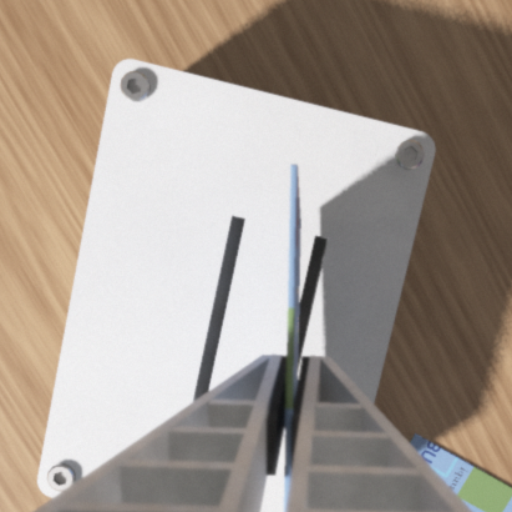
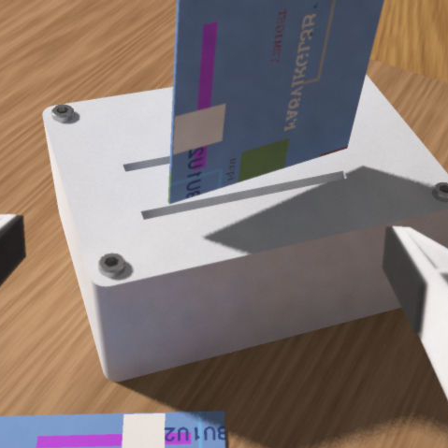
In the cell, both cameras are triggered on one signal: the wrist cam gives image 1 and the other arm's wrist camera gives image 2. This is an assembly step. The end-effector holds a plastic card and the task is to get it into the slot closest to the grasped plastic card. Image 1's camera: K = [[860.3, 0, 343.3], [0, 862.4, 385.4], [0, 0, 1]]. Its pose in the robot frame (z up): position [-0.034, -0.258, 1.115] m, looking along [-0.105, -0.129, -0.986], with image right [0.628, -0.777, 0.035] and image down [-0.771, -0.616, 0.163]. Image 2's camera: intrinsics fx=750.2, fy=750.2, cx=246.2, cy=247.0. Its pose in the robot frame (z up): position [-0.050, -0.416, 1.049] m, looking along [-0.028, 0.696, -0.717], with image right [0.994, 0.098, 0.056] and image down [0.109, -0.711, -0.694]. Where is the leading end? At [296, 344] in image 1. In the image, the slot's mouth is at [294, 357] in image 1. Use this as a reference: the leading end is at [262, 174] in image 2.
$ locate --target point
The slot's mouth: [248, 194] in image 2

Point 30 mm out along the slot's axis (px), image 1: [290, 378]
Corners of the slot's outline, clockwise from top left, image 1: [315, 235], [328, 238], [274, 475], [261, 472]
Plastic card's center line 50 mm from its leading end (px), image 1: [293, 363]
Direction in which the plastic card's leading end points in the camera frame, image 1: [-0.04, -0.11, 0.99]
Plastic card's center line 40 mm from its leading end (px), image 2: [285, 32]
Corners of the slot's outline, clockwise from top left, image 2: [140, 211], [343, 170], [348, 178], [143, 219]
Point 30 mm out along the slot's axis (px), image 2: [255, 97]
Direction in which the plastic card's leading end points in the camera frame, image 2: [-0.11, 0.71, 0.70]
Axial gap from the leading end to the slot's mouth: 5.7 mm
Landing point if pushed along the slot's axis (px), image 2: [261, 190]
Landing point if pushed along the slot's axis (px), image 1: [297, 341]

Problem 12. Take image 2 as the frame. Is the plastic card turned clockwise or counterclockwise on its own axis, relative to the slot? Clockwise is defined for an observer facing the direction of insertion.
Counterclockwise

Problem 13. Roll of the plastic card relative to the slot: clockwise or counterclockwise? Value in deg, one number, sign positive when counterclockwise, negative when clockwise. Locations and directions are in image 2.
12

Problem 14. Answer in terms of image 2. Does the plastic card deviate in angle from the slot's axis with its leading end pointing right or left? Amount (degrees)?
Left, 3°

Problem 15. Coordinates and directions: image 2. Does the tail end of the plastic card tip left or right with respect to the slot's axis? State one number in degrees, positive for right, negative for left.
3

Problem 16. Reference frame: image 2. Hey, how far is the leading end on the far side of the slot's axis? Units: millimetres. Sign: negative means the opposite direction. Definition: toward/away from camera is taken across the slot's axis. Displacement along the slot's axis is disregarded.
1.7

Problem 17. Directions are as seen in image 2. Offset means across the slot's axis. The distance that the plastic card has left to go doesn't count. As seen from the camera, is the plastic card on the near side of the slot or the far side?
far

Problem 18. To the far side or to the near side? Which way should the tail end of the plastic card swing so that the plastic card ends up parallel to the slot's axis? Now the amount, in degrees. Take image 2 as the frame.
Near side, 1°

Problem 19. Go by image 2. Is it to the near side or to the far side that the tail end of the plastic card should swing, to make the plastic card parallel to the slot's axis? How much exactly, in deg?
Near side, 1°

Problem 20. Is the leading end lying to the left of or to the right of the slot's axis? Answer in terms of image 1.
Right

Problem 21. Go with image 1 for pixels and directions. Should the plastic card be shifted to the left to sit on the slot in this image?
Yes
